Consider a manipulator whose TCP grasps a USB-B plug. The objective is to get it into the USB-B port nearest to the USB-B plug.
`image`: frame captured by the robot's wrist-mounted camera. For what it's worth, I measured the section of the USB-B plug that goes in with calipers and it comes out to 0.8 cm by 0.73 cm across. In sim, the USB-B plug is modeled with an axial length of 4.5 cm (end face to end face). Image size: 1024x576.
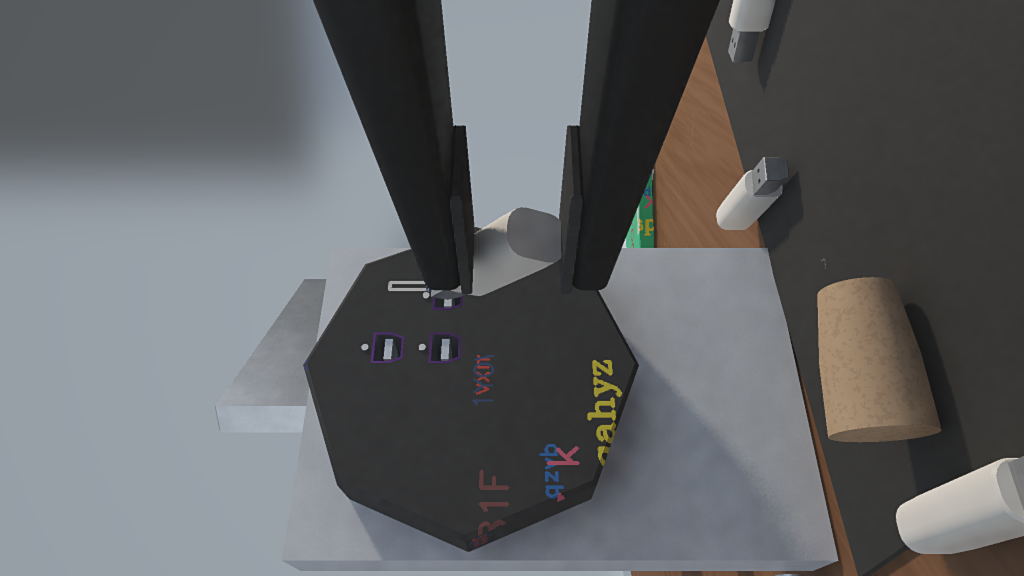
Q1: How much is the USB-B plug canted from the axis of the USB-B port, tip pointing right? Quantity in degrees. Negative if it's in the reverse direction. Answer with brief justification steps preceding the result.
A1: Tip at [446, 283]
30 mm back along its center line: [501, 253]
If it were straight, that would be at [433, 209]
The difference has a component of 58.8 px right
At about 4.88 px/mm, that's 58.8 / 4.88 = 12.0 mm
Its back end leans asin(12.0 / 30) = 24° that way, so its tip points left
Answer: -24
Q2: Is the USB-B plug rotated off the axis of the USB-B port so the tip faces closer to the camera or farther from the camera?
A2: Farther
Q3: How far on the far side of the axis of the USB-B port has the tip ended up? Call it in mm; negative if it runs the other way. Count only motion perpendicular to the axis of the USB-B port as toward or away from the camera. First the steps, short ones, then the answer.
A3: Tip at [446, 283], USB-B port at [445, 347]
Gap along the axis ≈ 41.0 mm
Pushed straight in, it lands at [458, 354]
Its miss has a component of 9.0 px closer to the camera
Scale that way ≈ 3.1 px/mm
Offset = 9.0 / 3.1 = 2.9 mm
Answer: -2.9
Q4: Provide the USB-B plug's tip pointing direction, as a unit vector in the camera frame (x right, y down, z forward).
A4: [-0.47, 0.21, 0.86]
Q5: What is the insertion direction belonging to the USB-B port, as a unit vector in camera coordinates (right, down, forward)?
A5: [0.00, 0.50, 0.86]
